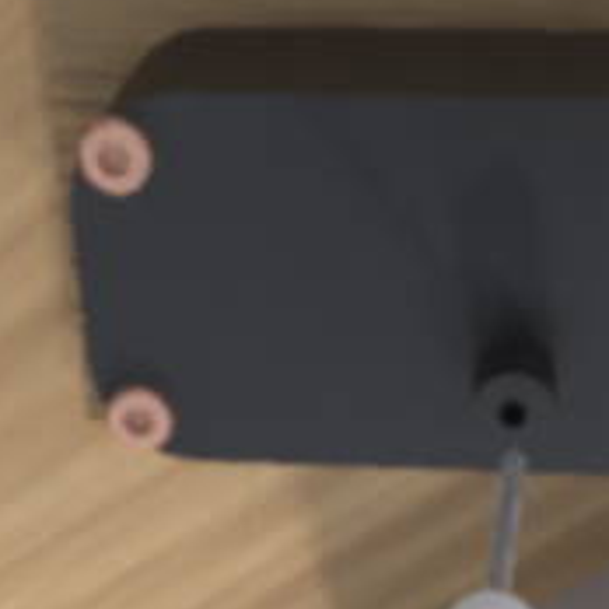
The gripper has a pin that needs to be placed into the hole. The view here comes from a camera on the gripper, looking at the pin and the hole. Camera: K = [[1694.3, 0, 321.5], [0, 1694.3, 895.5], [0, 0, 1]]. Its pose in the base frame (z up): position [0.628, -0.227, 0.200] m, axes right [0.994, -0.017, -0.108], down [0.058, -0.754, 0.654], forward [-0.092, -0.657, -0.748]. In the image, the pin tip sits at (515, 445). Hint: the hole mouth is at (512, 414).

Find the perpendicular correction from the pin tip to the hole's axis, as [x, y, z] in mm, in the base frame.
[-0.4, 0.7, 0.0]
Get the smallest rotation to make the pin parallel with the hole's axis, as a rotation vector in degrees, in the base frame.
[-1, 2, 0]
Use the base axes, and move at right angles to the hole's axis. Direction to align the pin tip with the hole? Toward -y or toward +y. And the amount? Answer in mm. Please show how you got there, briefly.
Move to the right ≈ -0.4 mm, along [1.00, 0.01, 0.00]
Move away from the viewer ≈ -0.7 mm, along [0.01, -1.00, 0.00]
y: -0.4 × 0.01 + -0.7 × -1.0 = 0.7 mm
Answer: +y, 0.7 mm
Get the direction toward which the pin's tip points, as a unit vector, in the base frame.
[0.04, 0.02, -1.00]
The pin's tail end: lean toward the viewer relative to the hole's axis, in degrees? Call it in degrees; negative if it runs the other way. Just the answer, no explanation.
-1
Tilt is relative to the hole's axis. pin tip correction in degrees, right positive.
-2
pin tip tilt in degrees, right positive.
2
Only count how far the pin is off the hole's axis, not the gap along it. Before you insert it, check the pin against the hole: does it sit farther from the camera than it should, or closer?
Farther
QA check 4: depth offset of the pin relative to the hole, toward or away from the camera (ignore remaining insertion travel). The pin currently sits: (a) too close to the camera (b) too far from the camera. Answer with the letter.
b
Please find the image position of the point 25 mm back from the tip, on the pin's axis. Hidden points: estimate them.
(497, 580)
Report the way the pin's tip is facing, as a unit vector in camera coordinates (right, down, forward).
[0.14, -0.67, 0.73]
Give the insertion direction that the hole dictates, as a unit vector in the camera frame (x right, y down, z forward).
[0.11, -0.65, 0.75]
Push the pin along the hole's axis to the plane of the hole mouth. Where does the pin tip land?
(516, 421)
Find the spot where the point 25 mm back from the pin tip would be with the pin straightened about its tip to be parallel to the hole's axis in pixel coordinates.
(509, 576)
